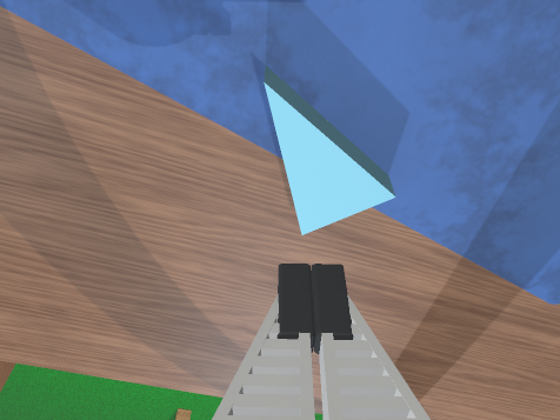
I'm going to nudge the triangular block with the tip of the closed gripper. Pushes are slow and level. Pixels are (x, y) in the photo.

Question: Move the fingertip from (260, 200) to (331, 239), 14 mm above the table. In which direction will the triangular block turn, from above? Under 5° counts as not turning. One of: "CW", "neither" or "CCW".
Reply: CCW
